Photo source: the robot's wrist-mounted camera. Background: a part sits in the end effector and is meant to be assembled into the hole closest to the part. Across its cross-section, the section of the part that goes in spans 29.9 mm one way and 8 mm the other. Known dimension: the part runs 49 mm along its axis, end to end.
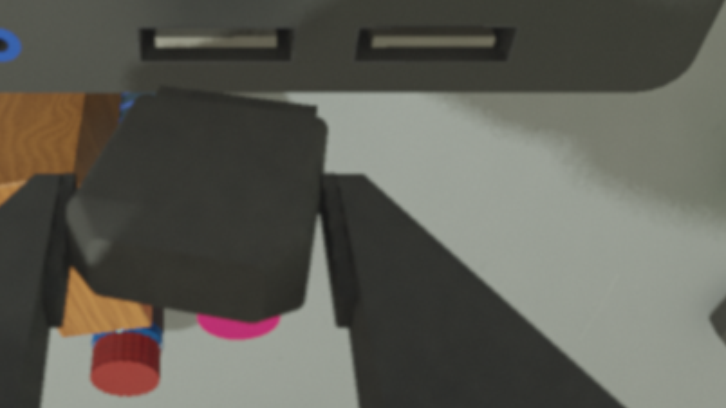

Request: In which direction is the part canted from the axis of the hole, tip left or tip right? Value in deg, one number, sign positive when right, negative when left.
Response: +12
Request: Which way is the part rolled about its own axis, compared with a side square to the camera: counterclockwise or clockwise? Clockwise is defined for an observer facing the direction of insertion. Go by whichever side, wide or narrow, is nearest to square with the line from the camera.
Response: counterclockwise
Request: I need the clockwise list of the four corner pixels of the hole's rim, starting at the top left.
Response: [137, 27], [295, 27], [291, 61], [139, 61]
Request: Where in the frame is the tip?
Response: [237, 113]
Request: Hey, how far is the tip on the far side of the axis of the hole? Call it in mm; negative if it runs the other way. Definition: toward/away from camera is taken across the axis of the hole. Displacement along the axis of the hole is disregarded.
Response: +5.5
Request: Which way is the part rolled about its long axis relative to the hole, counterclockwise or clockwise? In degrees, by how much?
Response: 0°
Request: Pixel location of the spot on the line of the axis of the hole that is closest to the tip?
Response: [217, 92]
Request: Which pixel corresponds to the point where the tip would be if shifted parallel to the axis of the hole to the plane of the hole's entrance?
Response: [234, 64]
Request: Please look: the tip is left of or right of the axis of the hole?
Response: right
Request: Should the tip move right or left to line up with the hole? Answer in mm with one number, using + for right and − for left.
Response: -3.5
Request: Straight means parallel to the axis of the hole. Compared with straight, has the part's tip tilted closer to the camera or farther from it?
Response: Farther from the camera.
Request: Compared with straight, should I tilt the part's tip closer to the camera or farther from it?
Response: Closer to the camera.
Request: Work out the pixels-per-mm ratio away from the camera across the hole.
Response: 3.8
